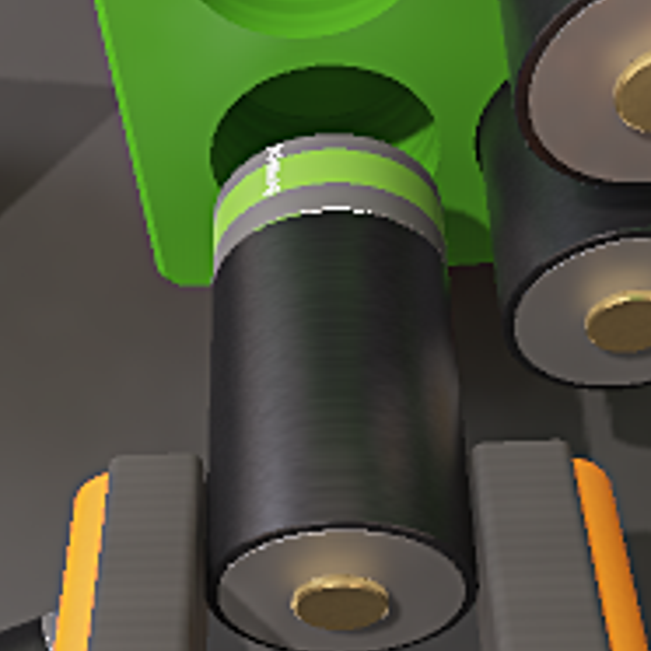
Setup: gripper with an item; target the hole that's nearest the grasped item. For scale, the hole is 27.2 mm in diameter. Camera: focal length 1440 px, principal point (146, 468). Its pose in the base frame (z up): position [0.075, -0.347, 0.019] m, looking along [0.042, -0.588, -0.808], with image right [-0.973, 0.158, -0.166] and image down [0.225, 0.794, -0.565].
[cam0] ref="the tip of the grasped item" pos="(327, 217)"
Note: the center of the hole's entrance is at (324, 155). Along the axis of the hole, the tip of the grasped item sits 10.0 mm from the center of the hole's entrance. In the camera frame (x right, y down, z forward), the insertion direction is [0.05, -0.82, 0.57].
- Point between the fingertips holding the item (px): (336, 493)

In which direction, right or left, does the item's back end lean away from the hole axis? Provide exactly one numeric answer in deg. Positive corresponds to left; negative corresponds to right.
0
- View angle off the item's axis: 46°
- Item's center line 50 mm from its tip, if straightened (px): (340, 597)
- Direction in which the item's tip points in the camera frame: [0.05, -0.82, 0.57]

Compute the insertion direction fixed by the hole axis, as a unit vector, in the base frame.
[-0.21, -0.98, 0.00]
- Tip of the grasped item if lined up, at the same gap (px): (326, 216)

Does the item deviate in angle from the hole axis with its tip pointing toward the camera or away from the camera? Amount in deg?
0°

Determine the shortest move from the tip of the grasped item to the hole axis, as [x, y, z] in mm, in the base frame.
[0.1, 0.0, 0.1]
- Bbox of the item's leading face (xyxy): [214, 131, 441, 292]

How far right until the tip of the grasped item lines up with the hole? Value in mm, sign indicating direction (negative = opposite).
0
